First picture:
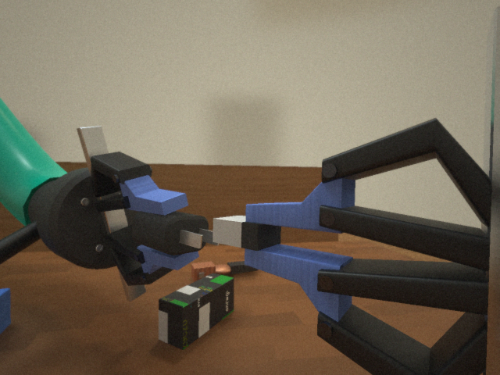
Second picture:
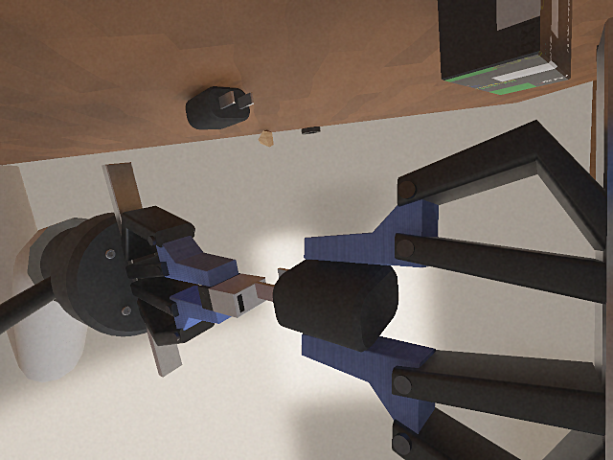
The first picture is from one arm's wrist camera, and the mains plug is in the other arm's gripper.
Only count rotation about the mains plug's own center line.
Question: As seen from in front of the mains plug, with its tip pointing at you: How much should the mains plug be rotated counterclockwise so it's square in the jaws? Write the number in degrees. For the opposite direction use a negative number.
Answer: +20
